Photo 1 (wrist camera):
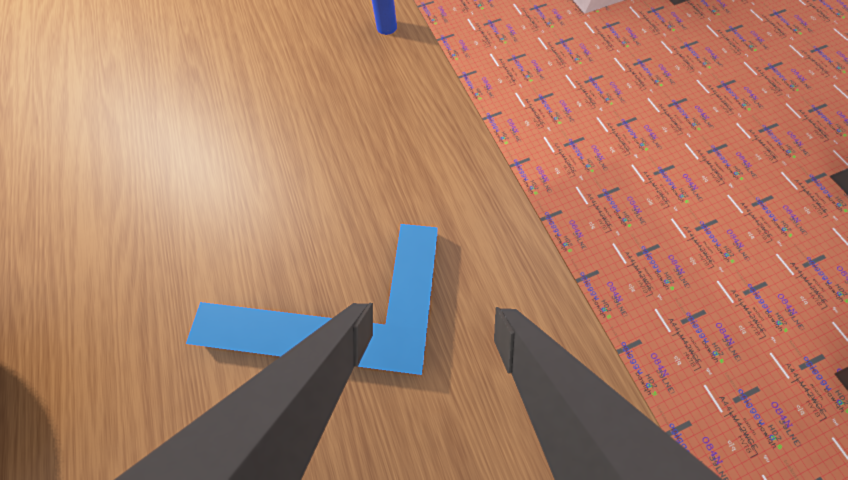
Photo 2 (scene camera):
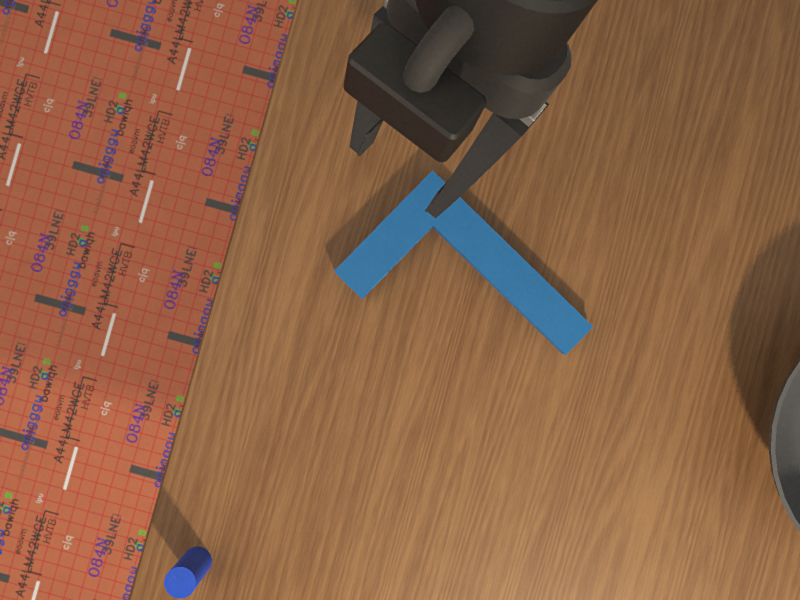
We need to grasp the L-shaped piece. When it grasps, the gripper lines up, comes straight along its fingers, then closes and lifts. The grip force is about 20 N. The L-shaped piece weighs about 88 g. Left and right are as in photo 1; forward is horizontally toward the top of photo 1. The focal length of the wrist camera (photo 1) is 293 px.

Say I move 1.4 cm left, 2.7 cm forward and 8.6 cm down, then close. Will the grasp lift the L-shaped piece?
Yes.

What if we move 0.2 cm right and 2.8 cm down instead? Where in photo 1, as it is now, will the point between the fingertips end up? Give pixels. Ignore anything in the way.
(436, 324)

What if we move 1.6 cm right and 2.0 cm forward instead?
(469, 274)

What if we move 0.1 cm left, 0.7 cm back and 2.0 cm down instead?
(431, 339)

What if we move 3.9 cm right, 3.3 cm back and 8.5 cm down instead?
(493, 379)

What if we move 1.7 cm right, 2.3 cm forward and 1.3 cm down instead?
(466, 273)

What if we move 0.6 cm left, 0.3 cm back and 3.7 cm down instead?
(422, 330)

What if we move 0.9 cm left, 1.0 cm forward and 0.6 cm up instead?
(412, 296)

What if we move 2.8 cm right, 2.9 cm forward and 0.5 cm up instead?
(497, 252)
